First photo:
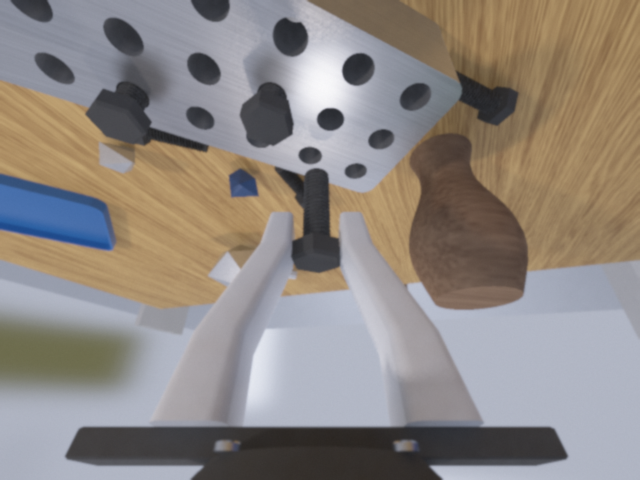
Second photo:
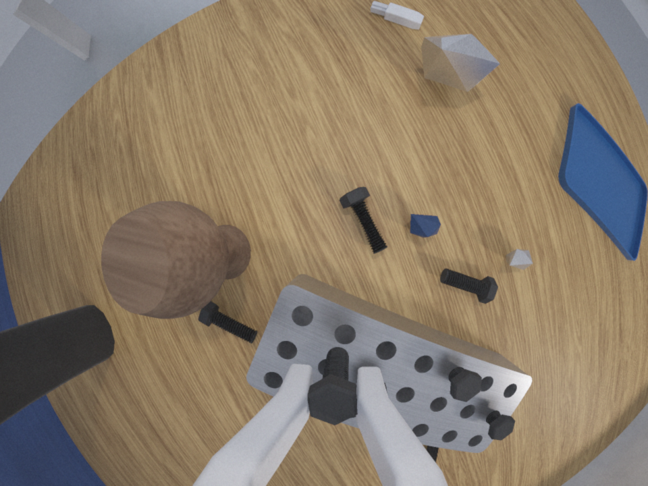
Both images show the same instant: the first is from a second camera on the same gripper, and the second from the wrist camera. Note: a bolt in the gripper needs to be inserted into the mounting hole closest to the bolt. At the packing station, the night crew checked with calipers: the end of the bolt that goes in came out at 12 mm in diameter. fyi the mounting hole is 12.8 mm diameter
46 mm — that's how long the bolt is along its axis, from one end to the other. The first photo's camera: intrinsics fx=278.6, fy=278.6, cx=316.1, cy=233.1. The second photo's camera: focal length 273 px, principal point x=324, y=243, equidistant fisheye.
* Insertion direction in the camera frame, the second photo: [0.06, -0.02, 1.00]
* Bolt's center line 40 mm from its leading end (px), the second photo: x=333, y=398
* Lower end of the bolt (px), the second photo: x=337, y=356
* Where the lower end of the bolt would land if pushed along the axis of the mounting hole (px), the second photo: x=338, y=343
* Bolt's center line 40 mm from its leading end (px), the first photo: x=316, y=249
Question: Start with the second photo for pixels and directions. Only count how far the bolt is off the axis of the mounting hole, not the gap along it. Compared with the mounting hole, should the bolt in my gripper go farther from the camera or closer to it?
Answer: It should go closer to the camera.
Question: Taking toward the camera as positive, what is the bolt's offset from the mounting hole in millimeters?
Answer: -5.5 mm
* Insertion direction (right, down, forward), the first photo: [0.03, -0.87, 0.50]
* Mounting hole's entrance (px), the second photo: x=345, y=334
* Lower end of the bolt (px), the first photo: x=316, y=176
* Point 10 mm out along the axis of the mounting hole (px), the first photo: x=309, y=170
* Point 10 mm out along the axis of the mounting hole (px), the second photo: x=345, y=340
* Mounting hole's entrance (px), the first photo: x=310, y=155
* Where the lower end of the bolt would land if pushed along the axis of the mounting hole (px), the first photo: x=317, y=147
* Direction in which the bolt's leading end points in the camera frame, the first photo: [0.00, -0.85, 0.52]
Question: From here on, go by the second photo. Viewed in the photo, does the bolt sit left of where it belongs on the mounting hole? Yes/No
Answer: Yes
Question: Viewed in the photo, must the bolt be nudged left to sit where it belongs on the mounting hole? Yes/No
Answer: No
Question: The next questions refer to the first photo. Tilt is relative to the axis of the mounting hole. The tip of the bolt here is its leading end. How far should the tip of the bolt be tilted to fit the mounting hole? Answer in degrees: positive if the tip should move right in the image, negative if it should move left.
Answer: +2°
